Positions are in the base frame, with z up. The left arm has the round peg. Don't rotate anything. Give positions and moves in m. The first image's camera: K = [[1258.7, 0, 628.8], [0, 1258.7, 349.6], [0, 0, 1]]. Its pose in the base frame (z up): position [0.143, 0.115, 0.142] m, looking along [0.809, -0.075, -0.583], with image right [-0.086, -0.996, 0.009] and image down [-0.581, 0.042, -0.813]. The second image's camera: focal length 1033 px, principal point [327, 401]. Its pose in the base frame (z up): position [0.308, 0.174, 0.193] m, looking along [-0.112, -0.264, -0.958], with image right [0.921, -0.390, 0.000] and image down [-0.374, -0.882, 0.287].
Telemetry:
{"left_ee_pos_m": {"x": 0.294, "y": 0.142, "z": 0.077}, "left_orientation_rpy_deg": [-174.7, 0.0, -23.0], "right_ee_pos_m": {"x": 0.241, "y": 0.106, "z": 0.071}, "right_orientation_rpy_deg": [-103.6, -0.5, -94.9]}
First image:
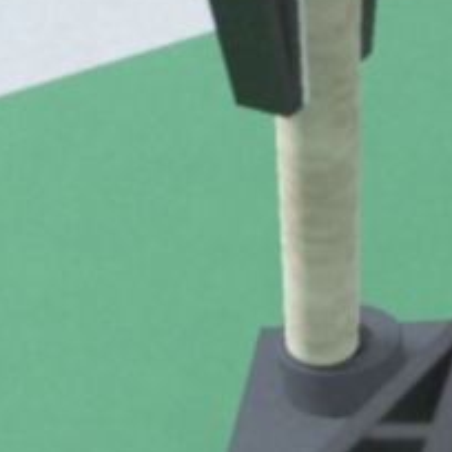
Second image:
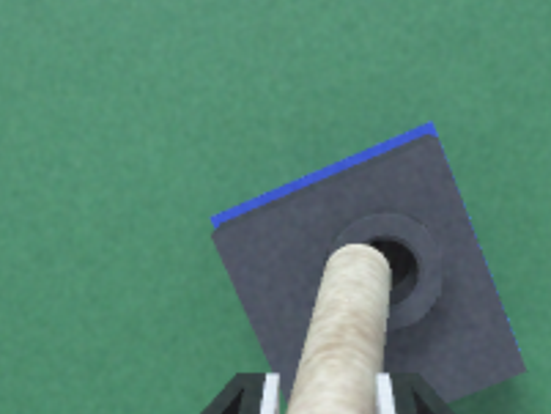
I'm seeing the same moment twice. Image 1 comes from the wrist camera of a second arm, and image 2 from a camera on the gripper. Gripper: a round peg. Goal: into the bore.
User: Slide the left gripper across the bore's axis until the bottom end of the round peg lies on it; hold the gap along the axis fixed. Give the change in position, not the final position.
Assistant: {"x": 0.004, "y": -0.002, "z": 0.000}

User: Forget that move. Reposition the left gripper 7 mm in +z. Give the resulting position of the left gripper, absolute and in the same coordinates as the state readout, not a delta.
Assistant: {"x": 0.294, "y": 0.142, "z": 0.084}
